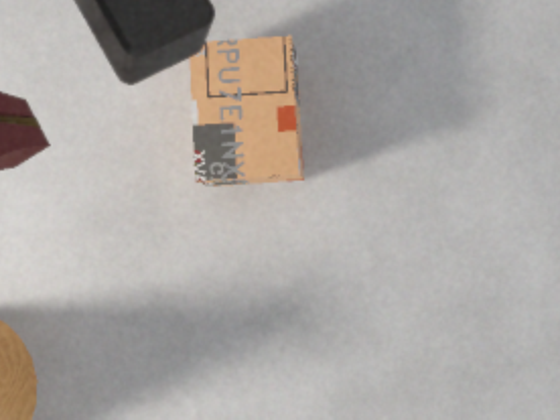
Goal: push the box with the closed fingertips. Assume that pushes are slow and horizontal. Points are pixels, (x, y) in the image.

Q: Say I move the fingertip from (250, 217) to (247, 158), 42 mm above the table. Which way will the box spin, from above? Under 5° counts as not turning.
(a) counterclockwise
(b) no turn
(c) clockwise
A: b
